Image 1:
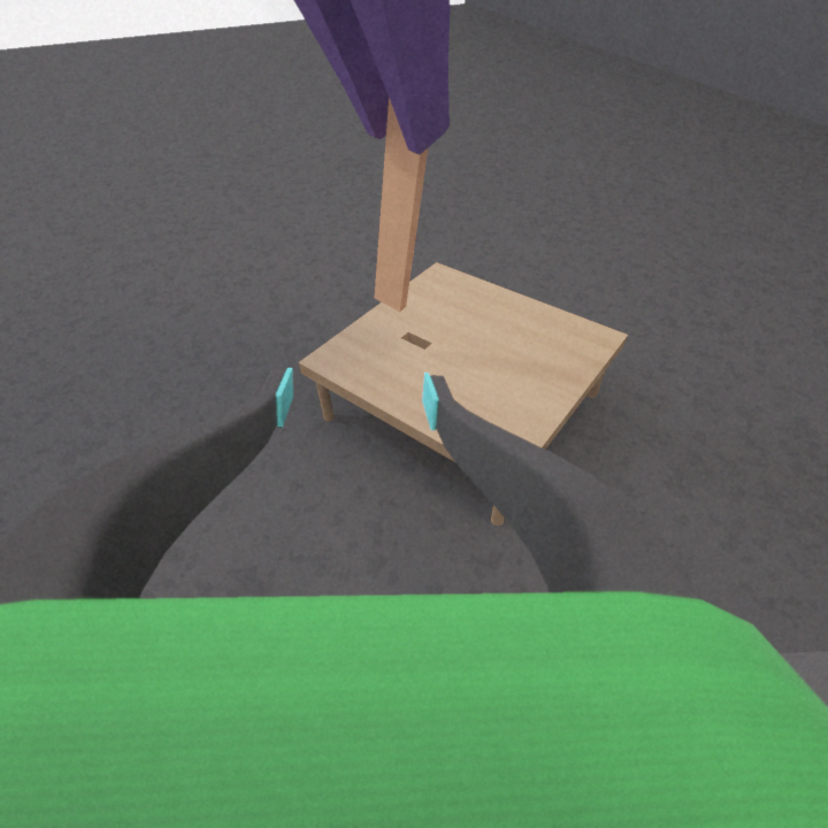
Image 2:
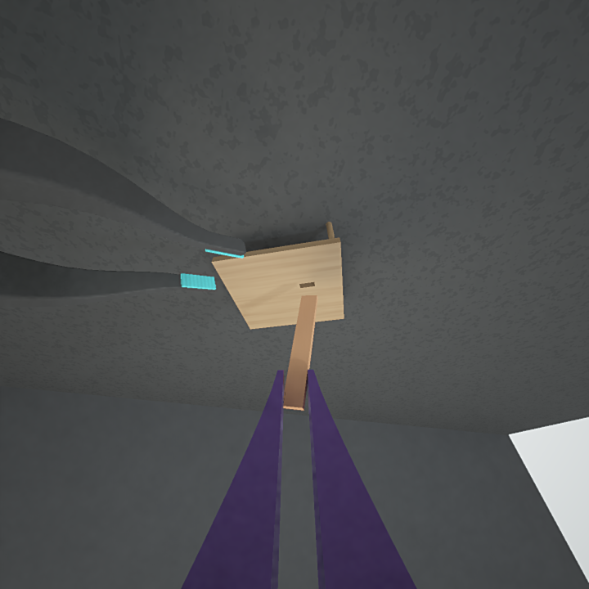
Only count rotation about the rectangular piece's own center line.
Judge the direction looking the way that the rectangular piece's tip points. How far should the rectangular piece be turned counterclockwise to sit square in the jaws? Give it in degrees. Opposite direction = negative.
-14
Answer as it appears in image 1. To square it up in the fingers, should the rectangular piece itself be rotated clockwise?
Yes
